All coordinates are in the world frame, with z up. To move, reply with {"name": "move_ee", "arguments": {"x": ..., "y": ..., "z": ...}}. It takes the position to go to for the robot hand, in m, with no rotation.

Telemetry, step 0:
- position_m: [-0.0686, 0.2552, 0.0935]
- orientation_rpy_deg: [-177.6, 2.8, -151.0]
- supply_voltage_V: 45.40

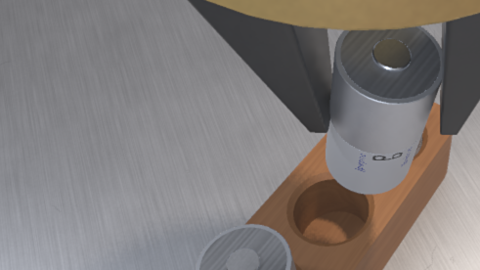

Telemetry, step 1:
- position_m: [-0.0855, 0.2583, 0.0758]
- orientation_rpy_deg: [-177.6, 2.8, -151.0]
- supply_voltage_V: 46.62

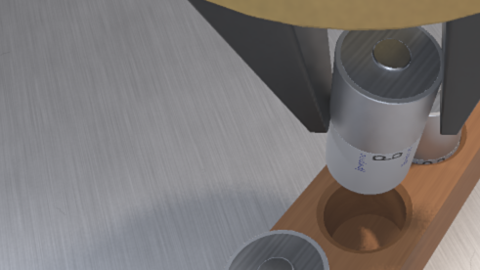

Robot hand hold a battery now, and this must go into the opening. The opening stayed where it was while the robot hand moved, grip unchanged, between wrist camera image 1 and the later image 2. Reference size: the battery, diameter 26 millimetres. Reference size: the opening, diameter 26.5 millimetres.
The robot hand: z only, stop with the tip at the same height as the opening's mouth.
{"name": "move_ee", "arguments": {"x": -0.0855, "y": 0.2583, "z": 0.0591}}
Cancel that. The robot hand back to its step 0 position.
{"name": "move_ee", "arguments": {"x": -0.0686, "y": 0.2552, "z": 0.0935}}
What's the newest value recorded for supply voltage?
46.62 V
